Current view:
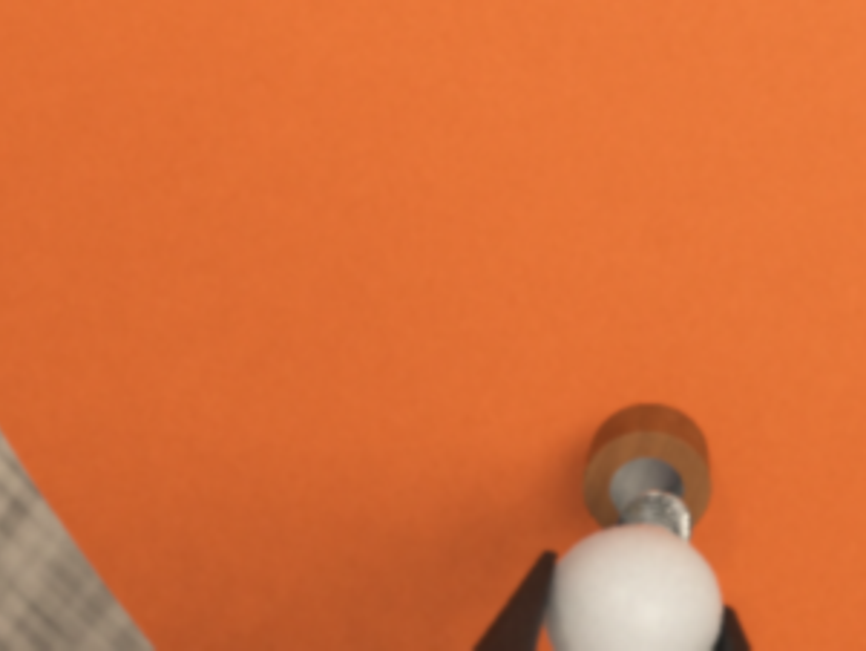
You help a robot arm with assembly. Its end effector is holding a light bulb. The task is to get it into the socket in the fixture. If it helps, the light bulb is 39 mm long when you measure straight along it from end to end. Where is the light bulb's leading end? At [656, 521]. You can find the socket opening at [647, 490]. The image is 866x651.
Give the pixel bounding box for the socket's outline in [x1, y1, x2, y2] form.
[610, 457, 684, 522]

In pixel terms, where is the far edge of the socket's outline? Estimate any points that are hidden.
[646, 522]

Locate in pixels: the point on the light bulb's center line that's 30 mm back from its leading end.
[628, 623]

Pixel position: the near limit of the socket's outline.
[648, 457]

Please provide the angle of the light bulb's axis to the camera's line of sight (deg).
30 degrees

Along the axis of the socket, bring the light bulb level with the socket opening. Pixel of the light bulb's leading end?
[657, 479]

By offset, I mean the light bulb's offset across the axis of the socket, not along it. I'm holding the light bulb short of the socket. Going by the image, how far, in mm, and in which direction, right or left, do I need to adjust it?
1.7 mm, left

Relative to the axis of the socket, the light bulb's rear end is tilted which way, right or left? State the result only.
Left

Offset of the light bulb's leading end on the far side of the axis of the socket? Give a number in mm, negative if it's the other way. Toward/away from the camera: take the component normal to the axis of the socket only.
-2.2

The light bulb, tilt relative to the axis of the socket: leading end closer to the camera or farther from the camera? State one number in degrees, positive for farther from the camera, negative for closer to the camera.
-3

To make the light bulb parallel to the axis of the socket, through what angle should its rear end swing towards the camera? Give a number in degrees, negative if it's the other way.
3

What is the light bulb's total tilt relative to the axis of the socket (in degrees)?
7 degrees
